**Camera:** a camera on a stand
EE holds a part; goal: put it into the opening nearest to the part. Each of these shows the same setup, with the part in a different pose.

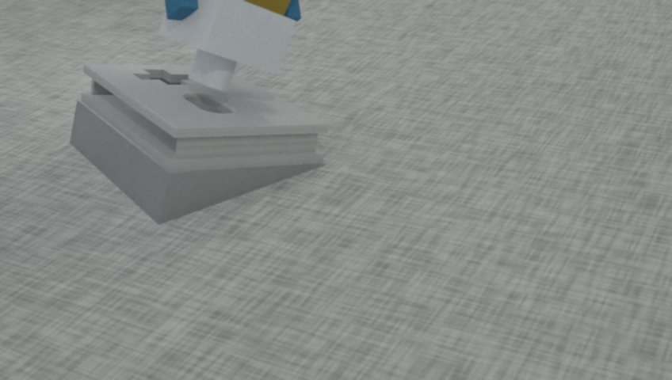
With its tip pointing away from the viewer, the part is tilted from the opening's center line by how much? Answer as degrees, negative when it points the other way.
-10
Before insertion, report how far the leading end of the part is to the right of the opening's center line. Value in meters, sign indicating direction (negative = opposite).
-0.0015
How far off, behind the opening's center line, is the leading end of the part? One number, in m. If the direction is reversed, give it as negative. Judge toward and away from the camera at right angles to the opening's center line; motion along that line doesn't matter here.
0.0030
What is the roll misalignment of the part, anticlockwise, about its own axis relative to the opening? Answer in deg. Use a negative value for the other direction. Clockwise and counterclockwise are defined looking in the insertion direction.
0
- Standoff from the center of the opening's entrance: 0.0068 m

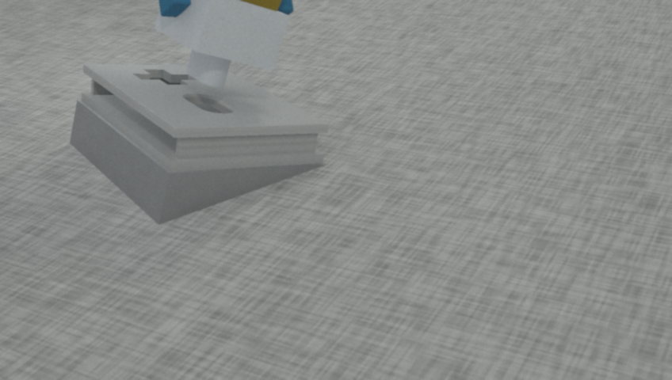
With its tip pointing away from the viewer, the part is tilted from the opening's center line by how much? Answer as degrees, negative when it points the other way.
-5
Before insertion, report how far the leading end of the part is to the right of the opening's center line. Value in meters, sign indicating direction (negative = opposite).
-0.0031
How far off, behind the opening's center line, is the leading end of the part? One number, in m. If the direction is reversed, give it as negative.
0.0054
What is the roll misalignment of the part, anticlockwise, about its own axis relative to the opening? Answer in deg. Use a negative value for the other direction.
-1
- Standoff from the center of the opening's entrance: 0.0081 m

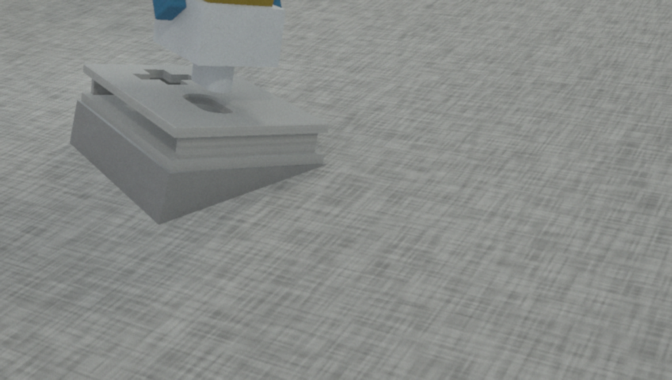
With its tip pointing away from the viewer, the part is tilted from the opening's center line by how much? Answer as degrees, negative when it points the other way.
0
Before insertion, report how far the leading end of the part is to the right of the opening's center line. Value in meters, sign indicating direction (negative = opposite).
0.0000
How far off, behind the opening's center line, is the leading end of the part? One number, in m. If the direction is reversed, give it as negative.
0.0000
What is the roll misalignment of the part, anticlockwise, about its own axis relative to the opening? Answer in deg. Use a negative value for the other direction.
0
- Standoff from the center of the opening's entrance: 0.0074 m

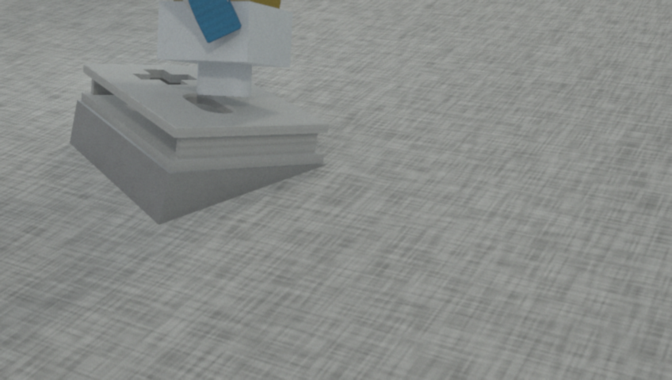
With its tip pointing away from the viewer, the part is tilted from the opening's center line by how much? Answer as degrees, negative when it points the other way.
-14
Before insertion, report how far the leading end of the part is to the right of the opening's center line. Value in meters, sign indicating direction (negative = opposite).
0.0055
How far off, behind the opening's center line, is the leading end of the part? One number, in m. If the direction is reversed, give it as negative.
0.0003
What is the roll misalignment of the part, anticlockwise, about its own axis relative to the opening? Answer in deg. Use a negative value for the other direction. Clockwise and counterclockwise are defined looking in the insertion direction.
29
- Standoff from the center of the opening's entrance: 0.0038 m

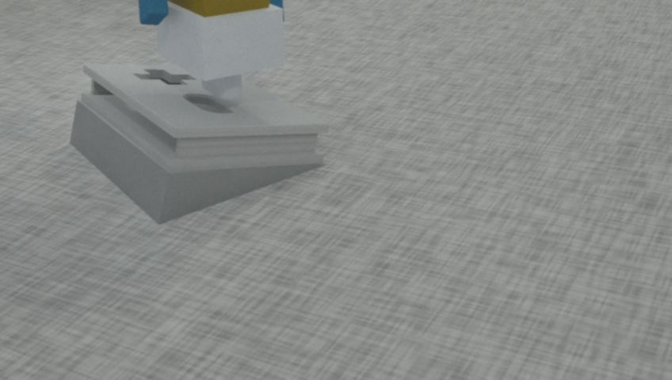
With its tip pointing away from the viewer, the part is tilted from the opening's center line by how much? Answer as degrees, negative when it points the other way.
5
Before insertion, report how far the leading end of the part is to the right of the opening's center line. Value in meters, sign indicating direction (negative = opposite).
0.0046
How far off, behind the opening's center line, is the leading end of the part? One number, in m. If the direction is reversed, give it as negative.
0.0024
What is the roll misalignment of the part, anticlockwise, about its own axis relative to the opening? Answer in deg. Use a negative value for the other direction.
0
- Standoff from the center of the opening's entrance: 0.0052 m

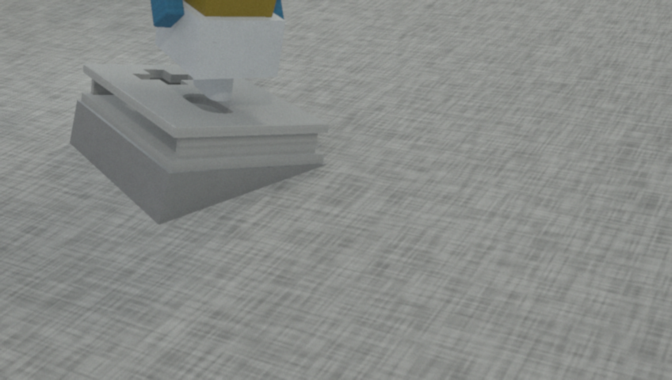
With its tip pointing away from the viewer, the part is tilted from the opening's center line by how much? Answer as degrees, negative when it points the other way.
6
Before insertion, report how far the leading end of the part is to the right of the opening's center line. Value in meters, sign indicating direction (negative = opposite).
0.0005
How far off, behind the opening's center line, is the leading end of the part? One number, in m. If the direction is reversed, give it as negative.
-0.0011
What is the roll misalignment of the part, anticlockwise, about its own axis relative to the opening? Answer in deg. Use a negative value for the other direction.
-3
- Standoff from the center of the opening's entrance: 0.0055 m

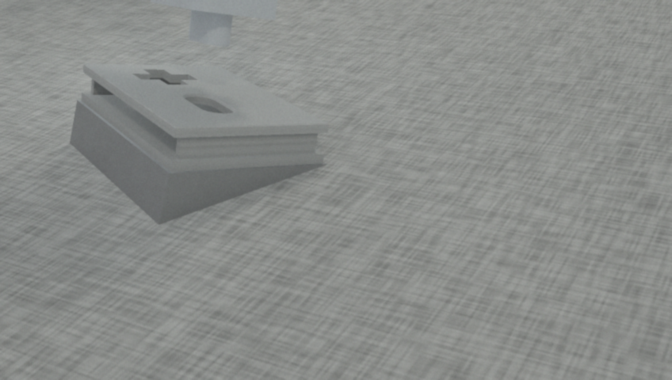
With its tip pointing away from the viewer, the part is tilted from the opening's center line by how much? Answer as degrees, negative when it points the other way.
-7
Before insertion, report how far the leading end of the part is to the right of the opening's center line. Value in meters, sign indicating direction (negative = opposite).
-0.0029
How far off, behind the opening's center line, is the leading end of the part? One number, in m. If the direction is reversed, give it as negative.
0.0125
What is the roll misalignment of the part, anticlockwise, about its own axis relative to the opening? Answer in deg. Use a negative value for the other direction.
2
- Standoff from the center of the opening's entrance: 0.0224 m

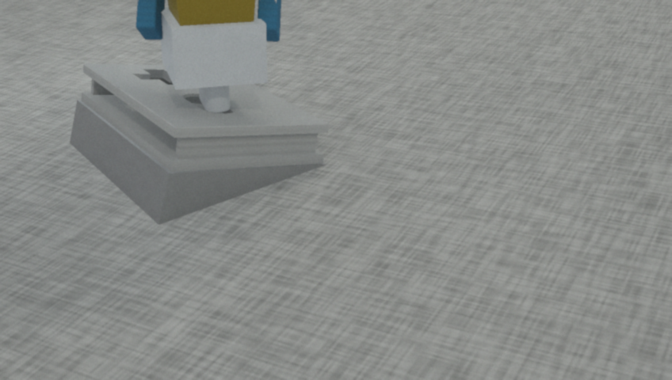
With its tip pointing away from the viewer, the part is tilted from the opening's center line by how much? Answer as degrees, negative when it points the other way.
3
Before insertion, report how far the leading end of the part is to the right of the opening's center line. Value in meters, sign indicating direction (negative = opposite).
0.0023
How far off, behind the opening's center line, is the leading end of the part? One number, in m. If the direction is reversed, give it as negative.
-0.0041
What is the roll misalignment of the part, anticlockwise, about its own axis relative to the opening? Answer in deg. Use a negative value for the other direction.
-17
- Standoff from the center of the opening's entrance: 0.0011 m
